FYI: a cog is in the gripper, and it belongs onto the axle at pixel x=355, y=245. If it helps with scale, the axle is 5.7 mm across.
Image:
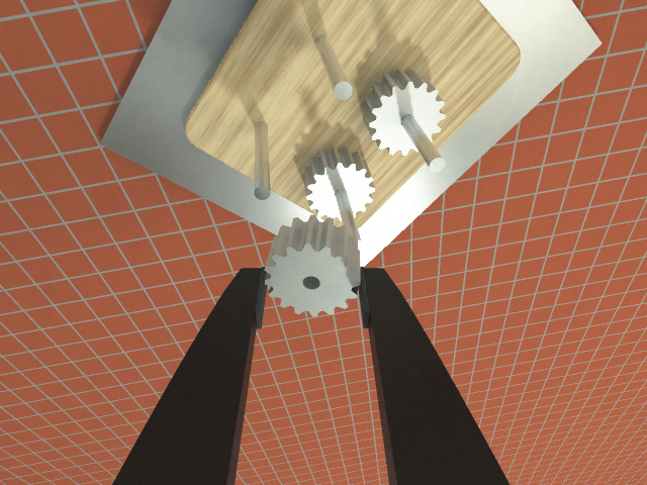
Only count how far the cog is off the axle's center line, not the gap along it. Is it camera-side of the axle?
Yes.
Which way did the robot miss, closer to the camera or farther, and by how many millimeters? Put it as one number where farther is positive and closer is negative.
-9.7 mm
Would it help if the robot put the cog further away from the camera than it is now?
Yes
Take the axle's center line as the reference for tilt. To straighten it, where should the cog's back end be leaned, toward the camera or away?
It should be leaned away from the camera.
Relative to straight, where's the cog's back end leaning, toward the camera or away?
It's leaning toward the camera.
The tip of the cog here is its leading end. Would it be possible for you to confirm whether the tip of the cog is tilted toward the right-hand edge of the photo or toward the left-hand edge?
It is tilted toward the right-hand edge.
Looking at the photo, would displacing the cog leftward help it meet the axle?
No
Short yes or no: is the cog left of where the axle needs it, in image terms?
Yes
